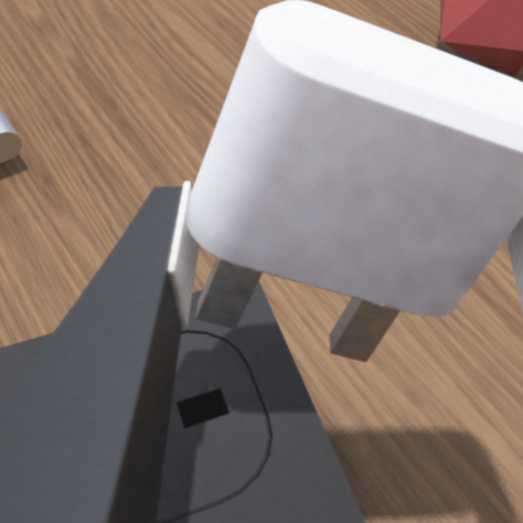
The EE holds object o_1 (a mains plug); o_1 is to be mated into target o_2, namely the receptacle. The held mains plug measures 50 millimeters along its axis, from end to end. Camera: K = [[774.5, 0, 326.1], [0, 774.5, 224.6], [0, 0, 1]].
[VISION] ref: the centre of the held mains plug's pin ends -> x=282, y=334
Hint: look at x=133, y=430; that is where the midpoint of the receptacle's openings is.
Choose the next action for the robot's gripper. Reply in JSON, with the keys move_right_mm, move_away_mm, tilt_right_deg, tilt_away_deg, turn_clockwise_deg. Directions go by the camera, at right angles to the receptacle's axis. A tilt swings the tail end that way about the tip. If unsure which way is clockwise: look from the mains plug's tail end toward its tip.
{"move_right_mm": -25.1, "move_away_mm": -6.2, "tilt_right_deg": -22, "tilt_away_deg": -1, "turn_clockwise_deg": -22}
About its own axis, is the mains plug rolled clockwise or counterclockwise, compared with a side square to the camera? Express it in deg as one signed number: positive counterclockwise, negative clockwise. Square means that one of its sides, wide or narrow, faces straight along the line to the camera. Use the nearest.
20
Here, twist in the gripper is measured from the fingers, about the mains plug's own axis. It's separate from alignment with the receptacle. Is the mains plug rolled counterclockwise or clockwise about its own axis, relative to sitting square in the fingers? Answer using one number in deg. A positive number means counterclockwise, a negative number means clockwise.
1
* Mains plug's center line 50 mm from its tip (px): x=425, y=69
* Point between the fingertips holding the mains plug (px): x=354, y=211
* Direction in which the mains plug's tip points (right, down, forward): [-0.38, 0.72, 0.58]
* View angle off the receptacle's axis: 32 degrees
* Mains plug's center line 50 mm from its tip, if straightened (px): x=270, y=67
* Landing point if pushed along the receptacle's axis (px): x=284, y=365
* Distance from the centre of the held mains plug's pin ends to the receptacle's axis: 25.8 mm
